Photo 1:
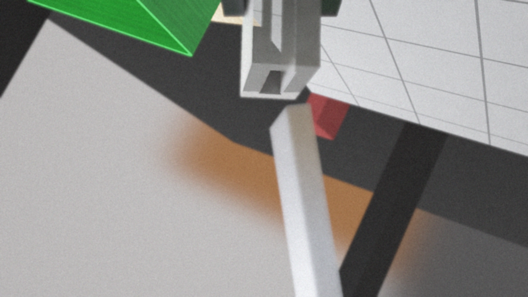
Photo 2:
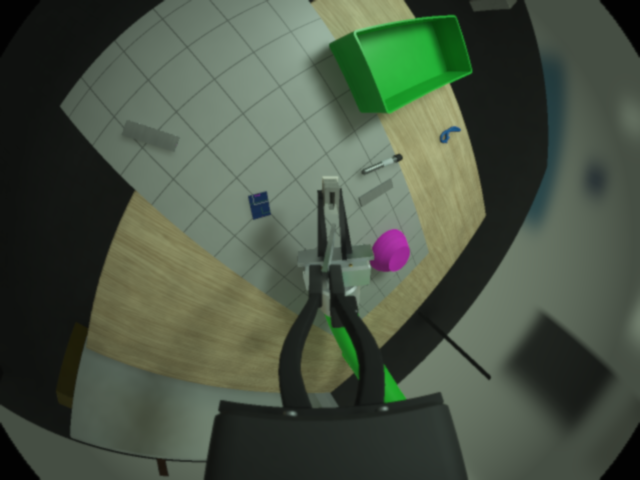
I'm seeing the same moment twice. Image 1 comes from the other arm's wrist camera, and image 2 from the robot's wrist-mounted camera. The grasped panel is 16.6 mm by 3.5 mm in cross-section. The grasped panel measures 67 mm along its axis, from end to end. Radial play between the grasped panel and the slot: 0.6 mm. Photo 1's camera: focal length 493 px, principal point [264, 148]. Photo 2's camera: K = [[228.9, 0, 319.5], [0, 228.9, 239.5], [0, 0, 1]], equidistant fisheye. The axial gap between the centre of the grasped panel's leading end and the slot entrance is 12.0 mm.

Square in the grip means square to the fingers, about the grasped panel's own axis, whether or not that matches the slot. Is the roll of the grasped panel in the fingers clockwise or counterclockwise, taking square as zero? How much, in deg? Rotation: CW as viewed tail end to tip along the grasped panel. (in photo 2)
0 deg
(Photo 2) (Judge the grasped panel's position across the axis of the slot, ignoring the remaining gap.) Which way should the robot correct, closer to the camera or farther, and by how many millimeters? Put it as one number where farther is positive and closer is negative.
-23.9 mm
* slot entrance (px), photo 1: [275, 83]
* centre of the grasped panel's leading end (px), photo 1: [287, 116]
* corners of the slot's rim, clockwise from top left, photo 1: [270, 70], [294, 72], [280, 94], [259, 93]
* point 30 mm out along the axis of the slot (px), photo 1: [273, 227]
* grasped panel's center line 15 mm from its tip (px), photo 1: [303, 210]
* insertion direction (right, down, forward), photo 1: [0.02, -0.99, 0.14]
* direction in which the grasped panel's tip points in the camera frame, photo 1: [-0.15, -0.98, 0.12]
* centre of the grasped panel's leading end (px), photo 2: [333, 231]
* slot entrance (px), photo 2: [332, 201]
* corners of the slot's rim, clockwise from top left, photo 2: [329, 192], [335, 192], [334, 210], [329, 210]
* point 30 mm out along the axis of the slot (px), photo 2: [335, 215]
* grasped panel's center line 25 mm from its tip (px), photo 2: [330, 246]
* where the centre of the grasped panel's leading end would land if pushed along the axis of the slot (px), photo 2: [332, 224]
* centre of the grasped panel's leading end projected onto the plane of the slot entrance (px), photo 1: [288, 43]
